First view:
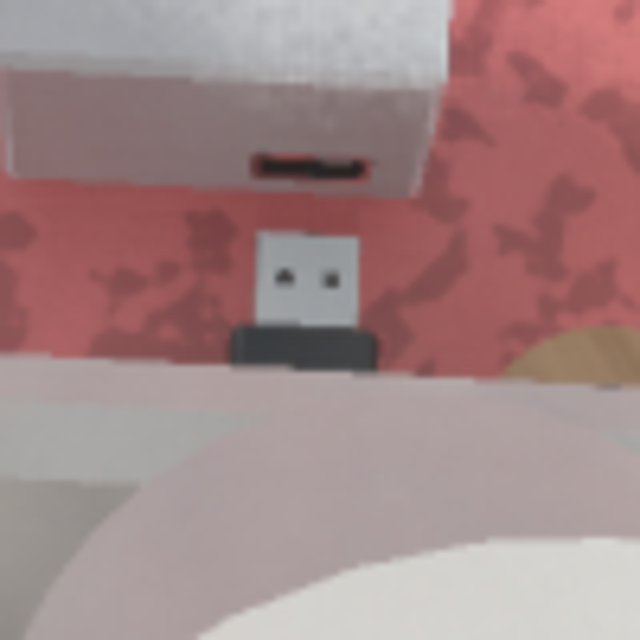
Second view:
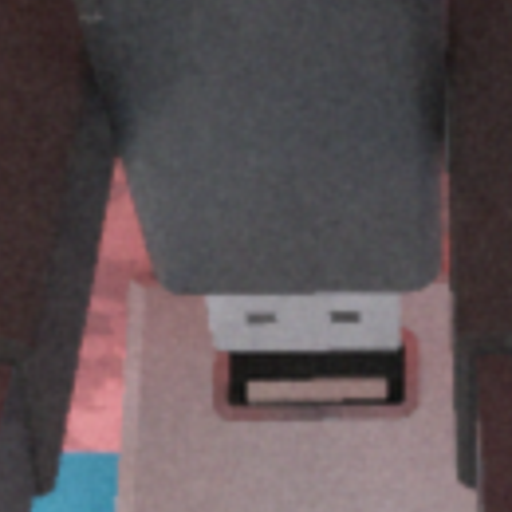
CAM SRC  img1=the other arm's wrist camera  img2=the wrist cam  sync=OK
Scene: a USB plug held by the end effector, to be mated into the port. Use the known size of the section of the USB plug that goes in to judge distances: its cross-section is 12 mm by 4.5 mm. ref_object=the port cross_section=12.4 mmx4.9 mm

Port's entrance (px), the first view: (310, 167)
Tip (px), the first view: (308, 241)
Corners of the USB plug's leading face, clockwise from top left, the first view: (258, 230), (361, 236), (357, 253), (256, 247)
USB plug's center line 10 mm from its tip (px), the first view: (304, 320)
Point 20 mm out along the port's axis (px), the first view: (304, 325)
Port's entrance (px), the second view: (316, 373)
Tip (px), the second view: (308, 319)
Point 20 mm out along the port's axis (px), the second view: (299, 253)
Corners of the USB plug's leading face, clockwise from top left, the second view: (218, 289), (399, 286), (399, 349), (215, 352)
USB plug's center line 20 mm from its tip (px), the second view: (290, 184)
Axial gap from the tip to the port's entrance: 9.4 mm
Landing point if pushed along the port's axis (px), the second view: (315, 371)
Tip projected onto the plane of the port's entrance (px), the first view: (311, 168)

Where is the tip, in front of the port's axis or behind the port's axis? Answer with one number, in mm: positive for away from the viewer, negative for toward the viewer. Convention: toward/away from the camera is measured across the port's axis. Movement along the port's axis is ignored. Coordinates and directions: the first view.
+0.1
